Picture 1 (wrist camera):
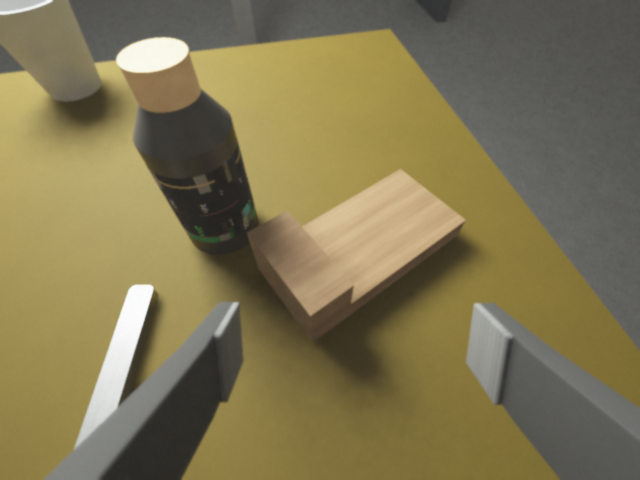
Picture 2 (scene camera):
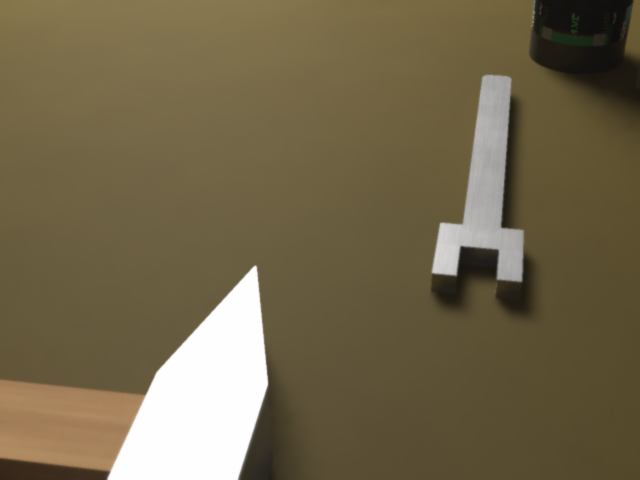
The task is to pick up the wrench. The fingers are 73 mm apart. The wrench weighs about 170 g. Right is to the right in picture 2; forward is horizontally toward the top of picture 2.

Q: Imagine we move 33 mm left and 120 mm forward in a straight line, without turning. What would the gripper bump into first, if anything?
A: The bottle
